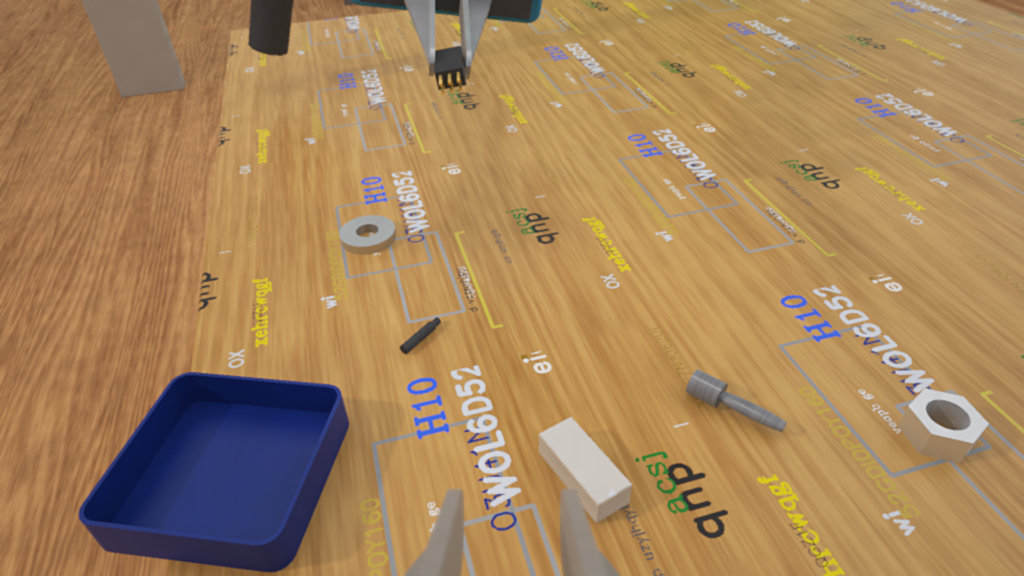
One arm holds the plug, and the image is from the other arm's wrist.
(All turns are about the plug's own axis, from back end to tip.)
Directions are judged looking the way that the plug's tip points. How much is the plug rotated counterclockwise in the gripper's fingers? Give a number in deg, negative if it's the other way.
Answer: -16.9
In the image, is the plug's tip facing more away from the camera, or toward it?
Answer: toward
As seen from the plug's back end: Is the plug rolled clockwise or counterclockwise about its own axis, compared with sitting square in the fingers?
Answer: clockwise
